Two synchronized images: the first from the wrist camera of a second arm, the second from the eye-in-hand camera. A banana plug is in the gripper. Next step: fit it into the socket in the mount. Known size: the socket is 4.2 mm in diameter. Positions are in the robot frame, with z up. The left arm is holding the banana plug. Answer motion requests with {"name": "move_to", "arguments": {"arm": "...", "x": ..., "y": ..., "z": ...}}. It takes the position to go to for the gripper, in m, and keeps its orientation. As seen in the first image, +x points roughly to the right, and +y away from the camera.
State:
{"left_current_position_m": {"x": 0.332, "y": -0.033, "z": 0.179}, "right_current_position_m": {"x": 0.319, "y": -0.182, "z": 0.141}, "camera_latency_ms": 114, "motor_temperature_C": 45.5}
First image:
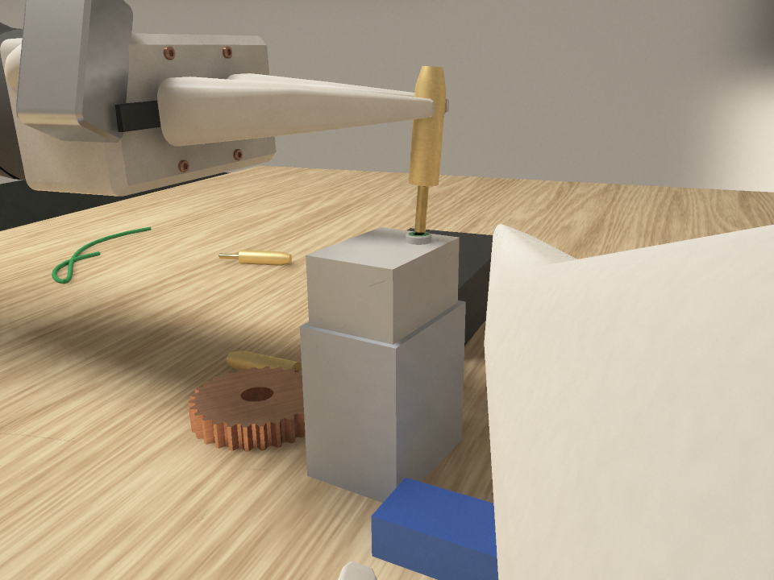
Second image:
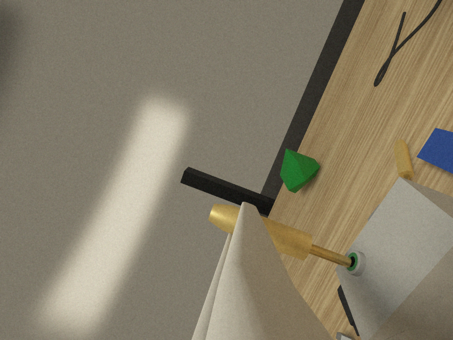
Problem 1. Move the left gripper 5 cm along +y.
{"name": "move_to", "arguments": {"arm": "left", "x": 0.332, "y": 0.017, "z": 0.179}}
